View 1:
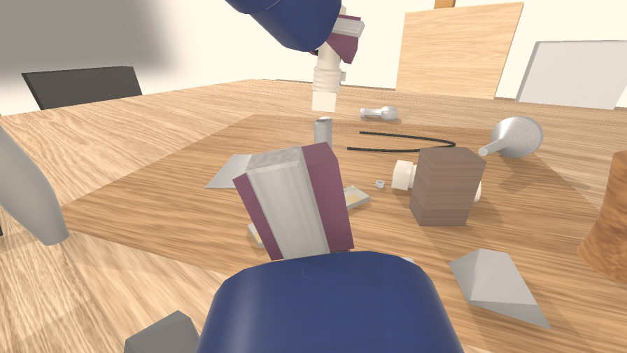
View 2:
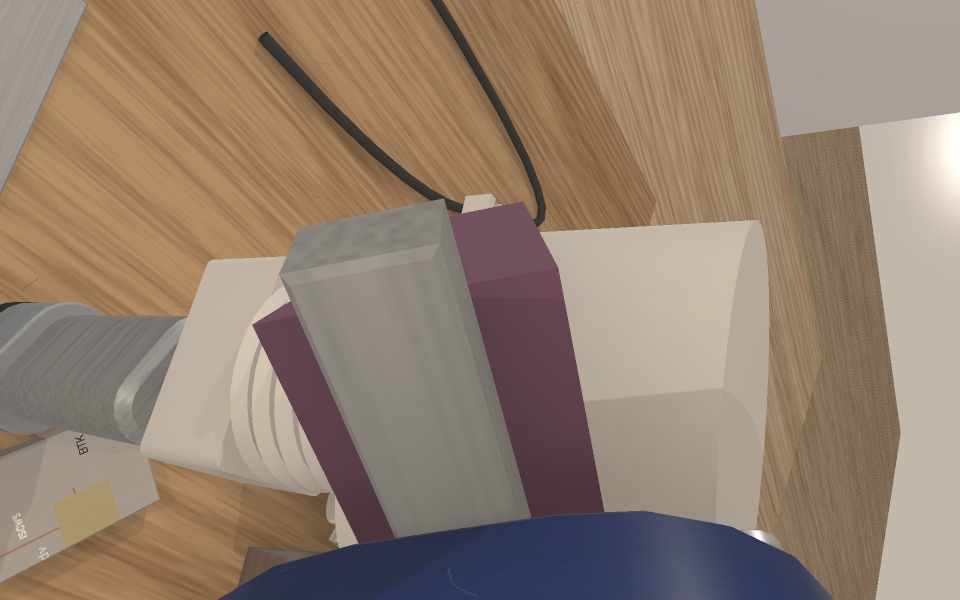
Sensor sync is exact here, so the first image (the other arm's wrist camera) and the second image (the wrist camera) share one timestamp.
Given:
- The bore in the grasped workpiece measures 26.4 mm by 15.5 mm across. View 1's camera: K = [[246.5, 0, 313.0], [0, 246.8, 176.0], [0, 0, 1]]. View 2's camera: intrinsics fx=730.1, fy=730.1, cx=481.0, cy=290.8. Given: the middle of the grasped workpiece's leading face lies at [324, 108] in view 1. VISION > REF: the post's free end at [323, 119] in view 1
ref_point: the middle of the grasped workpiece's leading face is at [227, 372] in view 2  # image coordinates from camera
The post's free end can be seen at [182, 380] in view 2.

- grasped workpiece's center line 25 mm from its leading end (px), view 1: [326, 82]
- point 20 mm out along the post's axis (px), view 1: [323, 99]
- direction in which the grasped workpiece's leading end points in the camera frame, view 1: [-0.07, 0.89, 0.45]
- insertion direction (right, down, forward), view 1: [0.02, 0.88, 0.48]
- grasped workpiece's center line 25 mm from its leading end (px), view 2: [336, 380]
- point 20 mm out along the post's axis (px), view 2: [250, 387]
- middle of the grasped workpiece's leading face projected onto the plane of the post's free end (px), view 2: [191, 369]
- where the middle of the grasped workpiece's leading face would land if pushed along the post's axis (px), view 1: [324, 118]
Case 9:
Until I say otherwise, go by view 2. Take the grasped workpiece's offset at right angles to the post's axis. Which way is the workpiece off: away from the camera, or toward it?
away
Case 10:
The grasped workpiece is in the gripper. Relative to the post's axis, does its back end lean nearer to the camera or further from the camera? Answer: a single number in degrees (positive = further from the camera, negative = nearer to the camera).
5.6
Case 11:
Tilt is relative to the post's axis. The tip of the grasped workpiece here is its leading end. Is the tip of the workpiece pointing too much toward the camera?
Yes
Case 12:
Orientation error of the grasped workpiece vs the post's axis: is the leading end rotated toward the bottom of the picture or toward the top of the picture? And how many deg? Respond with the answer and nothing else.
down, 0.5°
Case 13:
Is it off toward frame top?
Yes
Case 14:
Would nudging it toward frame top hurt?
Yes
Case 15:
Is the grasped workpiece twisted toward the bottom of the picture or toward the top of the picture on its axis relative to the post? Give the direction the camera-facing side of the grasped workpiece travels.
down
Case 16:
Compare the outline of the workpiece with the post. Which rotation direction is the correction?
Clockwise
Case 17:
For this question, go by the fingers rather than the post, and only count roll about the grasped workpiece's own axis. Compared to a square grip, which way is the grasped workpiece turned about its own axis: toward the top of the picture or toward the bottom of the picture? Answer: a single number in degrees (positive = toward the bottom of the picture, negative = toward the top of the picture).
31.1
